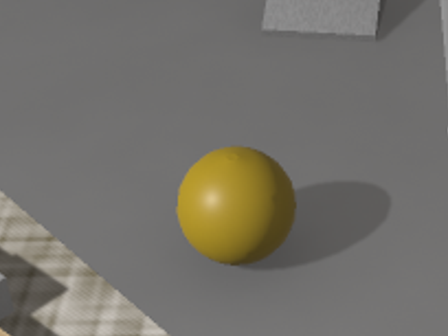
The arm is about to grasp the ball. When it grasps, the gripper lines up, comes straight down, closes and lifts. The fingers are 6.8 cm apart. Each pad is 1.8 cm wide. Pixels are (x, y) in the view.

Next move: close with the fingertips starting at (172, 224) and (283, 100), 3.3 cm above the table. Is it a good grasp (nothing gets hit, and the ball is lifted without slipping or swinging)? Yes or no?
No
